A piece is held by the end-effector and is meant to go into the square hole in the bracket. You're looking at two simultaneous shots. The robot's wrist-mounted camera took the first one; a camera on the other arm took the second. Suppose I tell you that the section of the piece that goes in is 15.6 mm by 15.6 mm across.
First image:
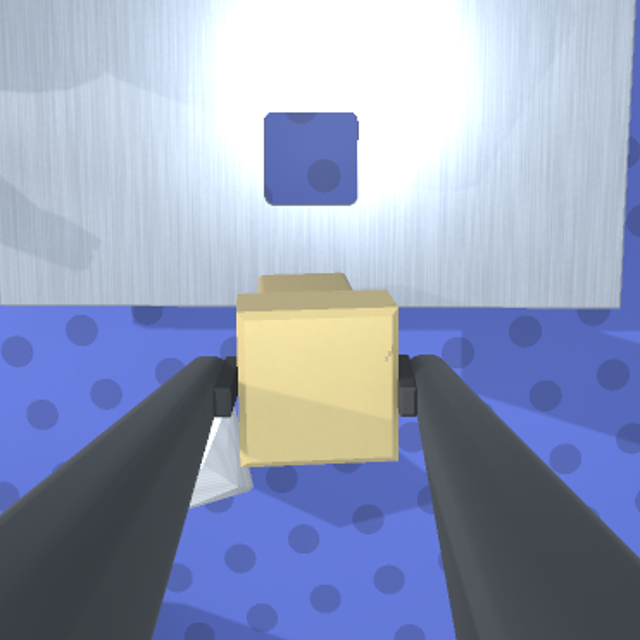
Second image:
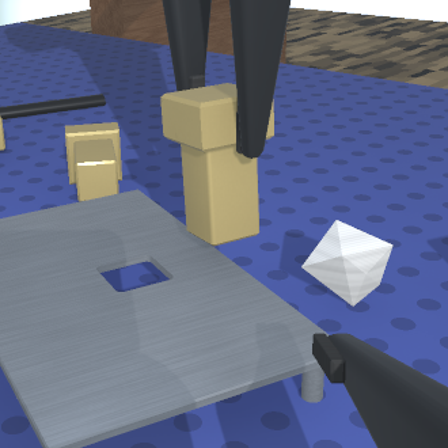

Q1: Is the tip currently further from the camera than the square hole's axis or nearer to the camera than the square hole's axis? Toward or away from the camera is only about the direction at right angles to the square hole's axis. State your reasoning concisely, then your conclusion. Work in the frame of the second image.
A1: Tip at (222, 233), square hole at (134, 272)
Gap along the axis ≈ 5.9 mm
Pushed straight in, it lands at (222, 252)
Its miss has a component of 18.1 px further from the camera
Scale that way ≈ 1.63 px/mm
Offset = 18.1 / 1.63 = 11.1 mm
Answer: further
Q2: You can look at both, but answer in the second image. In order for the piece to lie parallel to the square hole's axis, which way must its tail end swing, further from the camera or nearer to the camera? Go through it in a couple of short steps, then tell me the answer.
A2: If it were straight, the piece would be seen about 65° from end-on
It's seen about 70° from end-on
Its tail end leans 70 - 65 = 5° further from the camera, so its tip points nearer to the camera
Answer: nearer
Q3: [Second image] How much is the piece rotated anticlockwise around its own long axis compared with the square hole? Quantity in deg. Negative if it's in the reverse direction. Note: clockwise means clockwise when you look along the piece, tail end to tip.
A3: 1
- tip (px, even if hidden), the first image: (302, 316)
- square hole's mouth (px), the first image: (311, 158)
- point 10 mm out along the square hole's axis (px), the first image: (309, 164)
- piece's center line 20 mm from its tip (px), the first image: (310, 348)
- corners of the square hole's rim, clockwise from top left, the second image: (94, 267), (148, 254), (175, 278), (118, 293)
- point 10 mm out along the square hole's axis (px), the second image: (132, 239)
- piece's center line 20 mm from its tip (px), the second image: (219, 165)
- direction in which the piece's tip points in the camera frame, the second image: [0.09, 0.94, 0.34]
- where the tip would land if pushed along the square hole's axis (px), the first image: (304, 307)
